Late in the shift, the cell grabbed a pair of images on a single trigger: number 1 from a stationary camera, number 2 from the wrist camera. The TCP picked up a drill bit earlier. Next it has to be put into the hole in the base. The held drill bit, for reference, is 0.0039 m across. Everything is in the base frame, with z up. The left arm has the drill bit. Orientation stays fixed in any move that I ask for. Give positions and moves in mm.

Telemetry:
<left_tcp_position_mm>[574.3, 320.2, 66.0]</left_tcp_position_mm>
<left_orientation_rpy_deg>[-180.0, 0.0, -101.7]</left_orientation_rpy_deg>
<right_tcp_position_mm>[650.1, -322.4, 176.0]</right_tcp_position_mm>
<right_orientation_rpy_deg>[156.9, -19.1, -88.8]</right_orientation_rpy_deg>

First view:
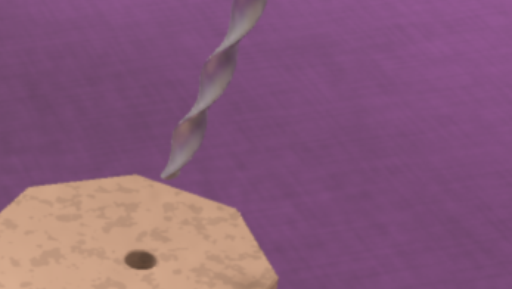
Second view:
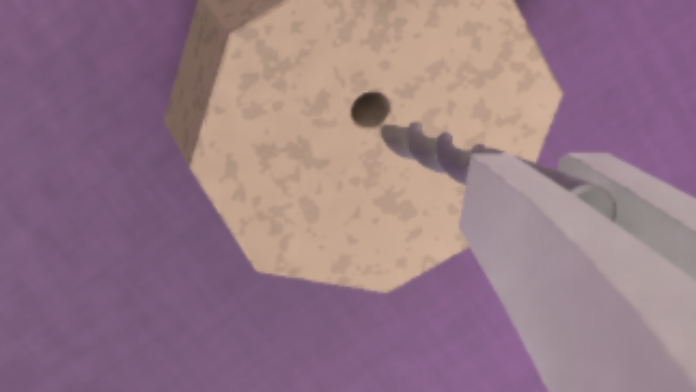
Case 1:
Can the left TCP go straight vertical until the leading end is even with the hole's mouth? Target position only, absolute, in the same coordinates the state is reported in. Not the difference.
[574.3, 320.2, 52.7]
